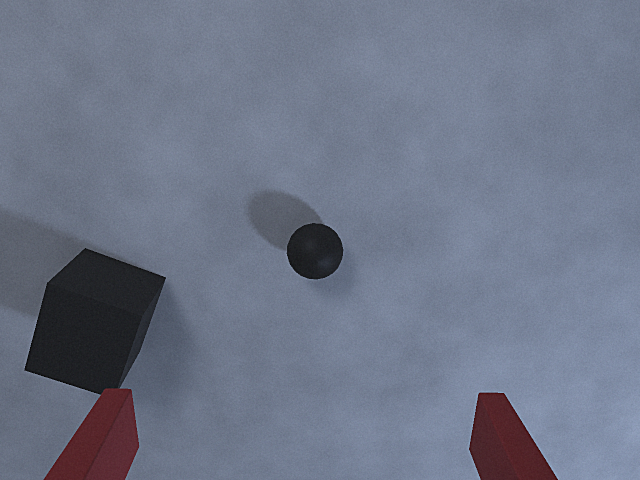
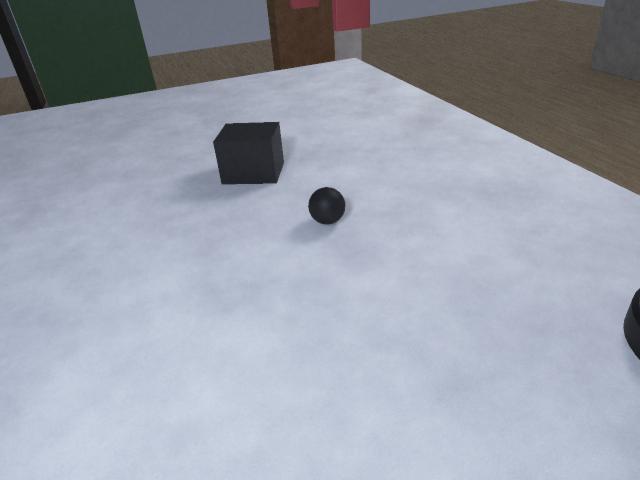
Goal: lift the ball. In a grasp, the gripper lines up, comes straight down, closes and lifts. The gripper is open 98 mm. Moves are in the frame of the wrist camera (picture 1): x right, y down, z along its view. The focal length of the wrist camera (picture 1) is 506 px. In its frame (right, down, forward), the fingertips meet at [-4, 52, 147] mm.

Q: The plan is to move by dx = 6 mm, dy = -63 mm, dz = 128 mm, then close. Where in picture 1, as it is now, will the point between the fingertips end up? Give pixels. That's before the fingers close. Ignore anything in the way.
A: [323, 220]

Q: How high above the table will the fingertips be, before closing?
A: 22 mm

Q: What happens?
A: It slips out as the fingers close.
